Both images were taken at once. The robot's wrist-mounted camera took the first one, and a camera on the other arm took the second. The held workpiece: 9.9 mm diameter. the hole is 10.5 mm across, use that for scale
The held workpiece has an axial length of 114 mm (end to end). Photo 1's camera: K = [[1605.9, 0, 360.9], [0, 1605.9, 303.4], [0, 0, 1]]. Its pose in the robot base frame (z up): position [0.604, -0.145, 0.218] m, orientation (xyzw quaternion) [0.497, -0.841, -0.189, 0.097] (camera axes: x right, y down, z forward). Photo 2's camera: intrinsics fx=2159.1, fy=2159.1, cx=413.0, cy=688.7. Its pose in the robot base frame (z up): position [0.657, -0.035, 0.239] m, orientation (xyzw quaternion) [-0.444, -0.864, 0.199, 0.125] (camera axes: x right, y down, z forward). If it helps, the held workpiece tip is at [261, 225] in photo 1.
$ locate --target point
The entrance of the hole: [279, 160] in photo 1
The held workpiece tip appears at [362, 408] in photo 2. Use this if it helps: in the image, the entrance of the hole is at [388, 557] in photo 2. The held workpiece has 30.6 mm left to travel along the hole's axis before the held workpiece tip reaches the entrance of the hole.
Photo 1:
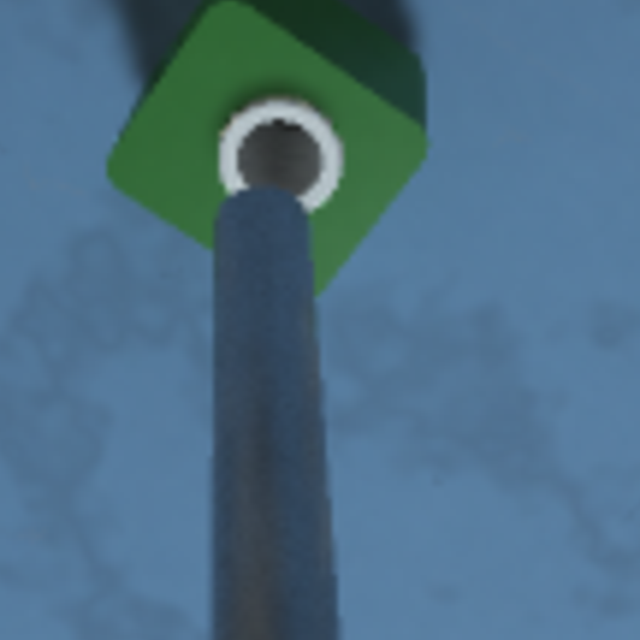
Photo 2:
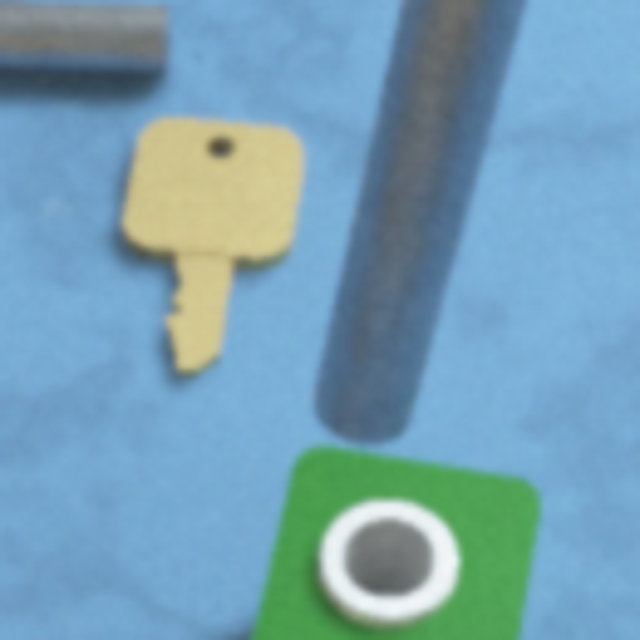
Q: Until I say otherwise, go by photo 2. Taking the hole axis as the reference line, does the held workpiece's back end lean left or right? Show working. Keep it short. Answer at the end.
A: Tip at [362, 408]
30 mm back along its center line: [422, 166]
If it were straight, that would be at [368, 207]
The difference has a component of 52.3 px right
At about 11.62 px/mm, that's 52.3 / 11.62 = 4.5 mm
Its back end leans asin(4.5 / 30) = 9° that way, so its tip points left
=> right
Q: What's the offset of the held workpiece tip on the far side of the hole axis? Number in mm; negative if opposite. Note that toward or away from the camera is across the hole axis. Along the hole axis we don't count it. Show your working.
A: Photo 2: tip at [362, 408], hole at [388, 557]
Photo 1: tip at [261, 225], hole at [279, 160]
Let g be the gap along the axis, d the offset away from photo 2's camera, and s the offset to the right in photo 2
s ≈ -3.4 mm
In photo 2 it looks 14.4 mm out along the axis: 0.51 g + 0.86 d + 0.01 s = 14.4
In photo 1 it looks -0.4 mm across the axis (right is positive): 0.97 d - 0.26 s = -0.4
Solving: g = 30.5 mm, d = -1.3 mm
=> -1.3
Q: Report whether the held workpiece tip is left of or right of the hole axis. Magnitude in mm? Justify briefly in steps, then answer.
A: Tip at [362, 408], hole at [388, 557]
Gap along the axis ≈ 30.6 mm
Pushed straight in, it lands at [356, 566]
Its miss has a component of 31.2 px left
Scale that way ≈ 9.06 px/mm
Offset = 31.2 / 9.06 = 3.4 mm
=> 3.4 mm left
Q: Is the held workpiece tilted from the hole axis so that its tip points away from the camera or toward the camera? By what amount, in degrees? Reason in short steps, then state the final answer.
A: If it were straight, the held workpiece would be seen about 35° from end-on
It's seen about 46° from end-on
Its back end leans 46 - 35 = 11° away from the camera, so its tip points toward the camera
=> 11° toward
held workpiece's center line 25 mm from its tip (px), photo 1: [267, 380]
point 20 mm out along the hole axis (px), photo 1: [266, 221]
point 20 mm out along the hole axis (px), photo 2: [394, 458]
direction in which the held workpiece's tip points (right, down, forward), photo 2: [-0.19, 0.60, 0.78]
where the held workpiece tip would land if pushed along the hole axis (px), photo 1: [282, 132]
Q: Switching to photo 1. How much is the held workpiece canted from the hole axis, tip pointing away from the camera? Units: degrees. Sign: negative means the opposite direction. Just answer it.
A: -11
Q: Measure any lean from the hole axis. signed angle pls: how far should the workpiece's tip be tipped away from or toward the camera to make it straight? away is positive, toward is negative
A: +11°
